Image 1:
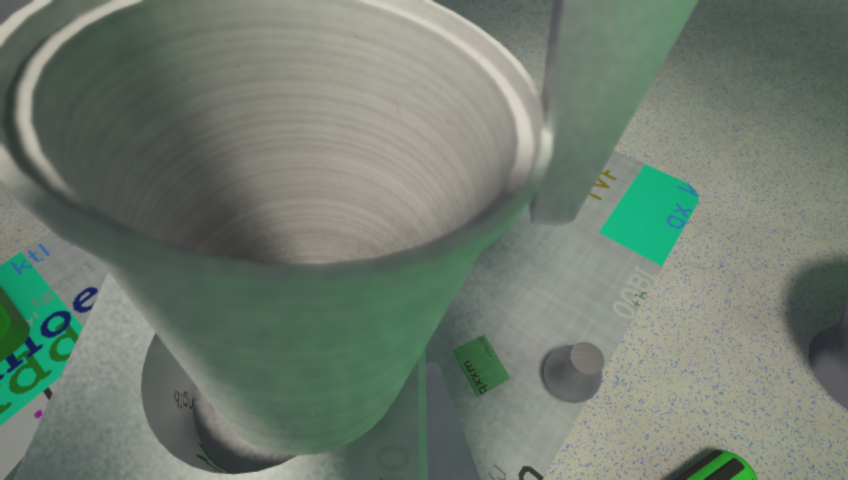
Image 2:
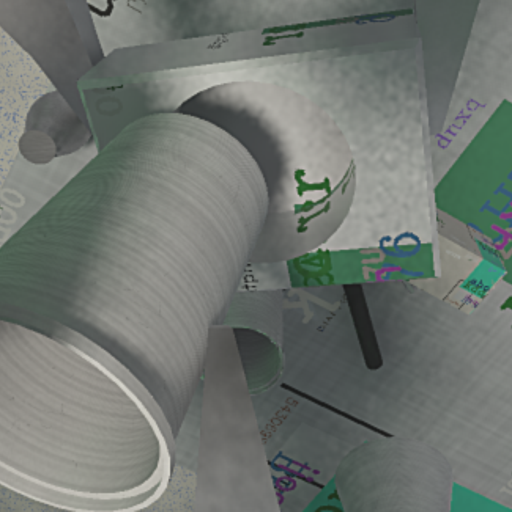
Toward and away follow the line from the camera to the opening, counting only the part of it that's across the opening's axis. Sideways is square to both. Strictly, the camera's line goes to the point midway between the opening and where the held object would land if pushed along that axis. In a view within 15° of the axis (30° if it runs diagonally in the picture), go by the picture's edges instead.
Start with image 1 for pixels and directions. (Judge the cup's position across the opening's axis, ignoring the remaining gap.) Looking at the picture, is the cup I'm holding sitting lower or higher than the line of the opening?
lower

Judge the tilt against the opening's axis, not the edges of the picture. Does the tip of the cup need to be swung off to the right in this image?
Yes.

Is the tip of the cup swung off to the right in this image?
No.

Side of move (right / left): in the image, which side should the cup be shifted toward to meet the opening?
Left

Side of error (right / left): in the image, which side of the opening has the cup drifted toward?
Right

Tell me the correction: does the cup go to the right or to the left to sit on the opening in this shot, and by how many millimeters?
To the left, 13.6 millimeters

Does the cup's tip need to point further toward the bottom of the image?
No
